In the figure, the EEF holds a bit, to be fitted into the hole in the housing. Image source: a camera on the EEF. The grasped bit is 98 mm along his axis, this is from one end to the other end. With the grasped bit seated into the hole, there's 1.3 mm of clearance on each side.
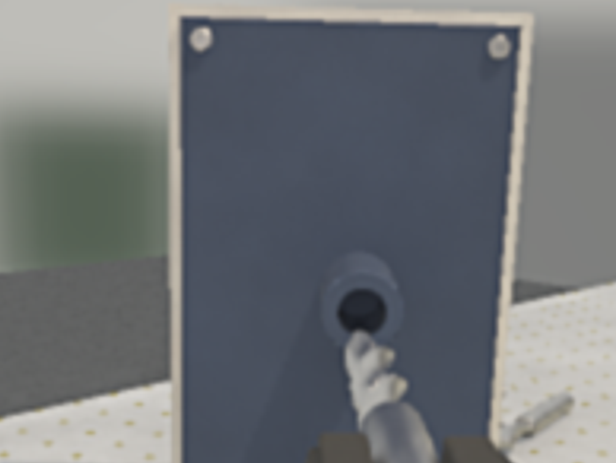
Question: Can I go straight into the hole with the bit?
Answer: Yes. It's lined up and straight, so push it straight in.
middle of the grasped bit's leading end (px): (367, 351)
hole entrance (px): (362, 312)
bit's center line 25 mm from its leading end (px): (376, 381)
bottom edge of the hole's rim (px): (361, 337)
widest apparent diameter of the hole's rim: 50 px
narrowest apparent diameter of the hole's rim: 49 px
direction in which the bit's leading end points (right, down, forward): [0.00, -0.22, 0.98]
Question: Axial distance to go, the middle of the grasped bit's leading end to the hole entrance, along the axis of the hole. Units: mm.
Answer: Hard to tell when looking along the axis: roughly 19 to 42 mm. A look from the side would settle it.
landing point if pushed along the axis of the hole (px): (360, 314)
